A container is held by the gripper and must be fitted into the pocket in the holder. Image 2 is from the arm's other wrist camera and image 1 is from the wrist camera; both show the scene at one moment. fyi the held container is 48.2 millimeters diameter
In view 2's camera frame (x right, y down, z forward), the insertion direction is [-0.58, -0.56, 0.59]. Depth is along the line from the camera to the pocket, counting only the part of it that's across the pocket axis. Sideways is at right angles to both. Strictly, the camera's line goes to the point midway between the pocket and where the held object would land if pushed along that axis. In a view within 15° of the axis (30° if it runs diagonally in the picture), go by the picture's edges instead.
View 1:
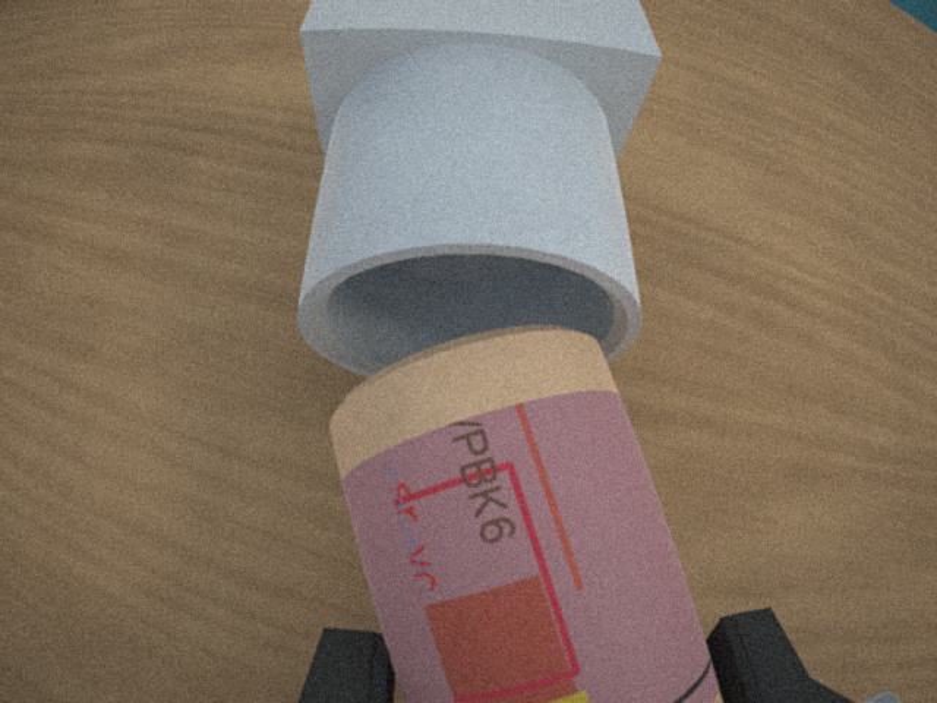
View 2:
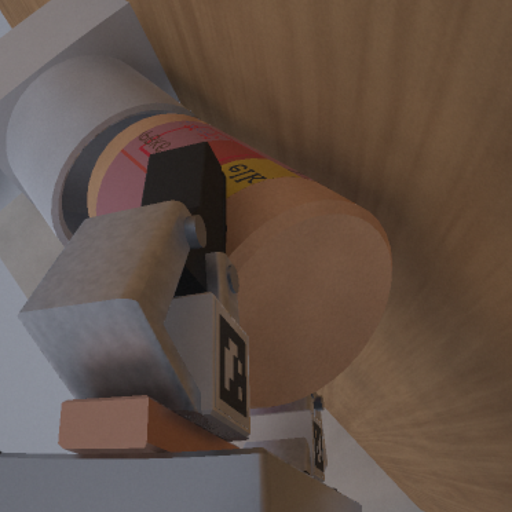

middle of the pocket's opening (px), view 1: (469, 339)
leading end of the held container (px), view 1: (464, 387)
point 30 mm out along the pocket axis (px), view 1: (468, 519)
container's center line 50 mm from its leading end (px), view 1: (554, 668)
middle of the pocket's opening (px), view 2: (137, 188)
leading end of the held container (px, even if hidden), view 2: (162, 189)
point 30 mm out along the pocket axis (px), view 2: (191, 244)
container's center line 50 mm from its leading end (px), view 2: (244, 261)
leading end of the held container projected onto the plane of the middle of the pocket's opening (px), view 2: (150, 178)
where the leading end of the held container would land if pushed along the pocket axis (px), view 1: (465, 350)
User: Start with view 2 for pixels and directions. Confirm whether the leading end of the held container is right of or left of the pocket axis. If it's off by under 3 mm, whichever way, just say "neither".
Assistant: right
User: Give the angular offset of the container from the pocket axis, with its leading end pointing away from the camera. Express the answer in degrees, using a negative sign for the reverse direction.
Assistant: 17
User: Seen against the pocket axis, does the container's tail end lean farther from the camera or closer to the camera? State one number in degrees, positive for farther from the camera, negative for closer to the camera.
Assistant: -17
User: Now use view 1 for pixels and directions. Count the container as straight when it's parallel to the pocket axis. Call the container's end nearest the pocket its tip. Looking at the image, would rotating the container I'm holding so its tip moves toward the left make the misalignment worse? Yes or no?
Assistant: Yes
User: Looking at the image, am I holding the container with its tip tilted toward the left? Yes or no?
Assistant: Yes
